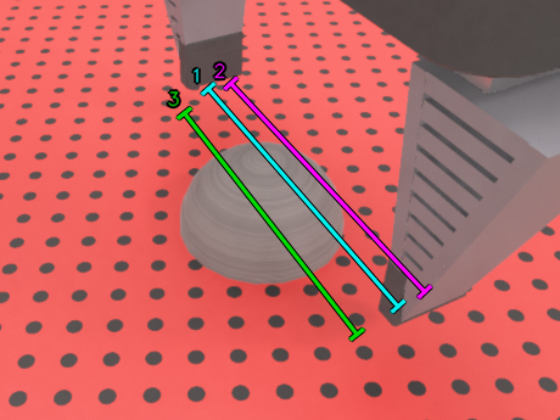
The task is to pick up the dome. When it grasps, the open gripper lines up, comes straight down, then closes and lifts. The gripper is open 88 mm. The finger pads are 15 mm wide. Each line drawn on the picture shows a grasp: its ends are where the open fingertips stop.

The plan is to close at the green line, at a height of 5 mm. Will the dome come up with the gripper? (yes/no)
yes
